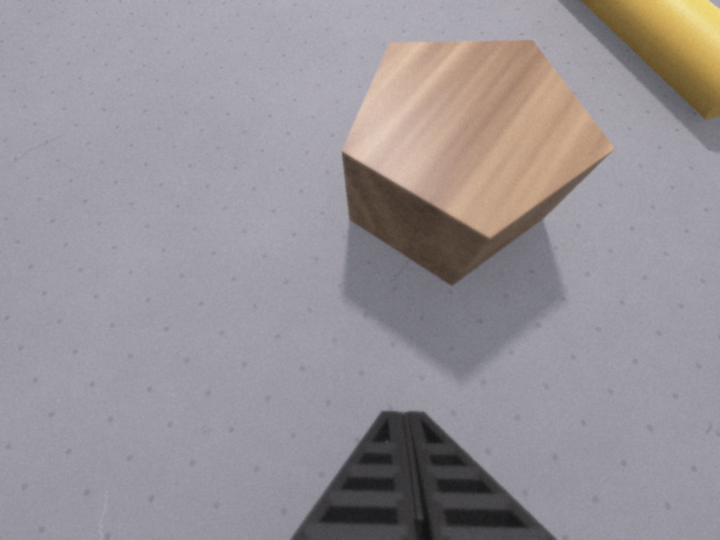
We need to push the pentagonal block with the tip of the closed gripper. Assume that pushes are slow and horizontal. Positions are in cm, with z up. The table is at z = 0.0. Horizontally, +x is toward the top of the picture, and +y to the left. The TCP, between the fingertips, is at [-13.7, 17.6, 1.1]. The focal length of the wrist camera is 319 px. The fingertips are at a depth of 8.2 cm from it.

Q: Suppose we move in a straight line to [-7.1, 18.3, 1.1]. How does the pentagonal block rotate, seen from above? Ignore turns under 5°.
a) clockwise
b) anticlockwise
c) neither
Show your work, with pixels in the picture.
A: The push goes from [402, 421] to [370, 200].
In the picture, it goes mostly up.
The center of mass is at [455, 160]. Projected to the push's height, it's at [450, 173].
The push's line passes left of the center of mass.
Pushing up, left of the center of mass, turns it clockwise.
Answer: a
